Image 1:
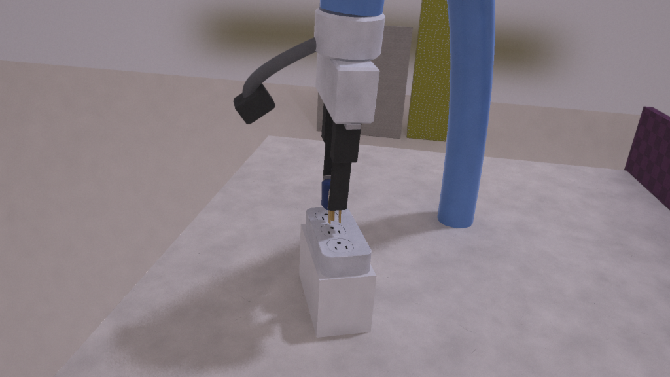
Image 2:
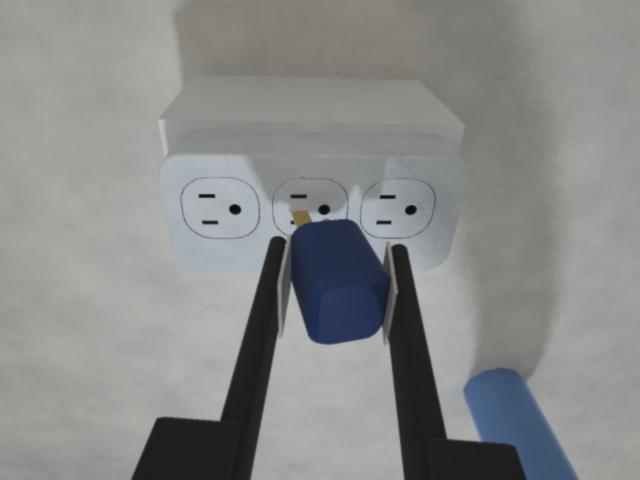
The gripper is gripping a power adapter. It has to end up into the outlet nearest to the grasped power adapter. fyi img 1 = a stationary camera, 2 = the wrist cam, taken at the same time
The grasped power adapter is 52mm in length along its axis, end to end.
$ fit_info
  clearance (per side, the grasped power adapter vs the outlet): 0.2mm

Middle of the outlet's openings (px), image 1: [333, 230]
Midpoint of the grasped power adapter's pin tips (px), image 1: [333, 221]
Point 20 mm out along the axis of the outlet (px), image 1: [334, 215]
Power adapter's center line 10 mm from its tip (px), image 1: [333, 214]
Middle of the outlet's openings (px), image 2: [310, 209]
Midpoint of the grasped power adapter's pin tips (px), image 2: [311, 224]
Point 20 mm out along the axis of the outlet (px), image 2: [312, 235]
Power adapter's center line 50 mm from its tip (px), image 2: [350, 311]
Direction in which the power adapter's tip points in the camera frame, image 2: [-0.25, -0.55, 0.80]
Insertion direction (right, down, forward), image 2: [-0.06, -0.56, 0.83]
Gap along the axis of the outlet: 11.9 mm
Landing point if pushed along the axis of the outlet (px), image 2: [310, 209]
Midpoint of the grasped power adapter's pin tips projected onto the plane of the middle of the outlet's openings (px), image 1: [333, 230]

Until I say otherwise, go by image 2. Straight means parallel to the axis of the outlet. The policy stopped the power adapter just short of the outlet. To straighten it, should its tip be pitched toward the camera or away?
Its tip should be pitched away from the camera.

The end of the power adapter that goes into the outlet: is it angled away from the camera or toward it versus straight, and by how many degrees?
Toward the camera, 1.6°

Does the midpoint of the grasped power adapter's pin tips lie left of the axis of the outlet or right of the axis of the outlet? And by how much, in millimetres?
Left, 0.1 mm

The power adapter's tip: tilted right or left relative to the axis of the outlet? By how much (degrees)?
Left, 11.0 deg
